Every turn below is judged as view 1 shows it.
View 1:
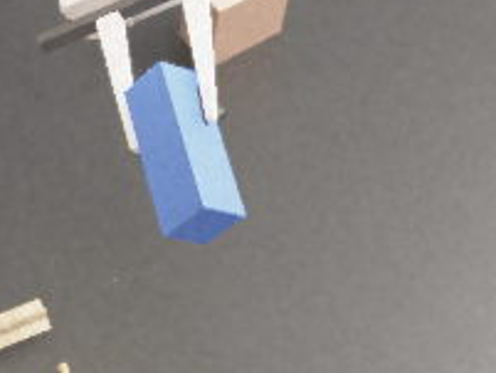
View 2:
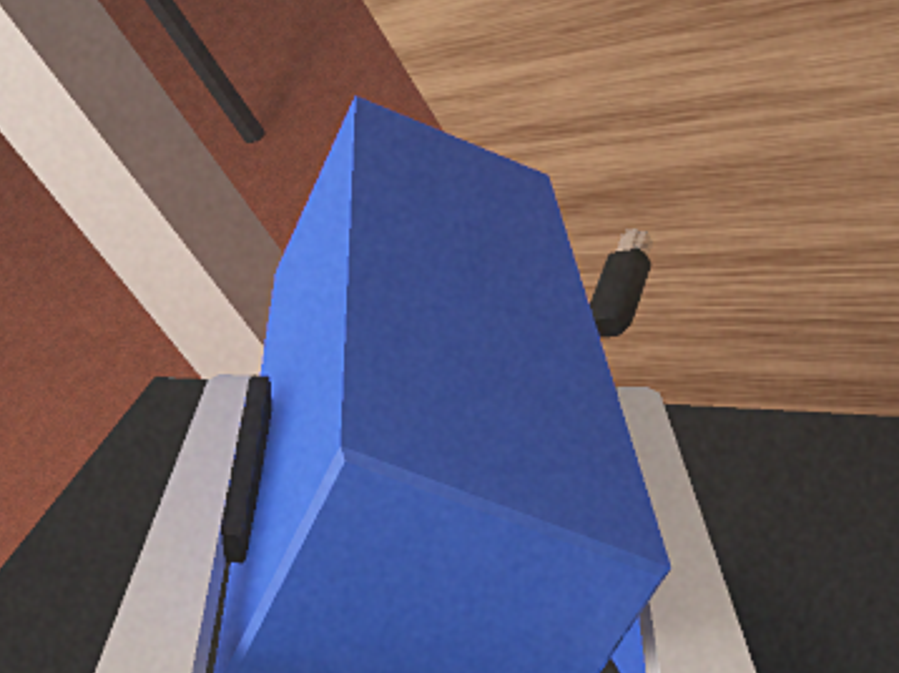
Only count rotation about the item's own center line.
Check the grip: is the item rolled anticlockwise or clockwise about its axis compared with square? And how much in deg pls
anticlockwise, 24°

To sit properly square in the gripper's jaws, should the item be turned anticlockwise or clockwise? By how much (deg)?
clockwise, 24°
